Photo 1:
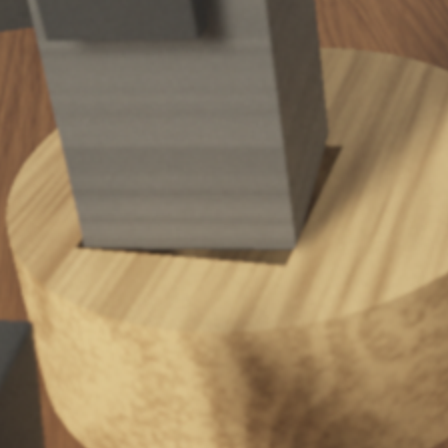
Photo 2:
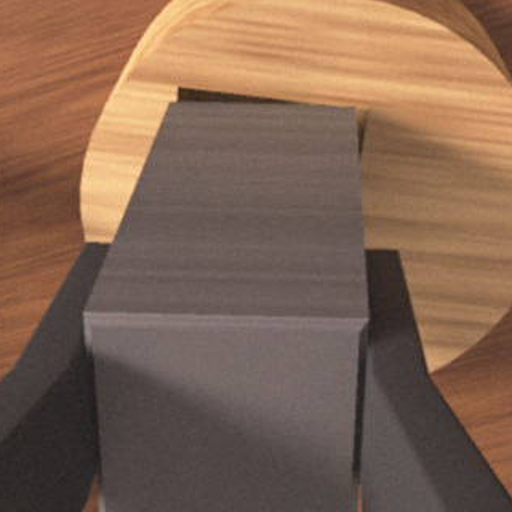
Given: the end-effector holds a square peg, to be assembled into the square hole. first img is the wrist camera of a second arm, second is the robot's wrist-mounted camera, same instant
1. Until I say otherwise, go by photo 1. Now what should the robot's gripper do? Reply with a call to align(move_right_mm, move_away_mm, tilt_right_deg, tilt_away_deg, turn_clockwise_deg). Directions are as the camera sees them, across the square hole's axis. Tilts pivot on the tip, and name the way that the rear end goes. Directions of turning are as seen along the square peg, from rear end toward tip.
align(0.1, -0.1, 0, 1, 6)
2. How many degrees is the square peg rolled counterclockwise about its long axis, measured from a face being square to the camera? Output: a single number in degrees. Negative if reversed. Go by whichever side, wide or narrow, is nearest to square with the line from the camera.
-19
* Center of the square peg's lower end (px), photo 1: [216, 191]
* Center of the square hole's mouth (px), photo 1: [217, 194]
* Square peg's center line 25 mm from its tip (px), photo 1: [196, 68]
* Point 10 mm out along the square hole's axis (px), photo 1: [210, 145]
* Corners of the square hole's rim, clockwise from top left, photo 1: [160, 134], [343, 146], [286, 266], [74, 248]
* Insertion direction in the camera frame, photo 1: [0.05, 0.90, 0.44]
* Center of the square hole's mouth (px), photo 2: [263, 181]
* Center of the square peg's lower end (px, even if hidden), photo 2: [262, 182]
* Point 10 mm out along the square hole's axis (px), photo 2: [259, 208]
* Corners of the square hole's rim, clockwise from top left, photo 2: [177, 86], [369, 109], [341, 269], [162, 249]
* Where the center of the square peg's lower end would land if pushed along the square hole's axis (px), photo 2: [263, 181]
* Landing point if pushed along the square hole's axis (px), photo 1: [216, 193]
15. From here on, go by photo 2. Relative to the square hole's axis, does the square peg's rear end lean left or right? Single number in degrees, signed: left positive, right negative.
1
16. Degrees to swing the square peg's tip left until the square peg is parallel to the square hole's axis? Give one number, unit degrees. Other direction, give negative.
1
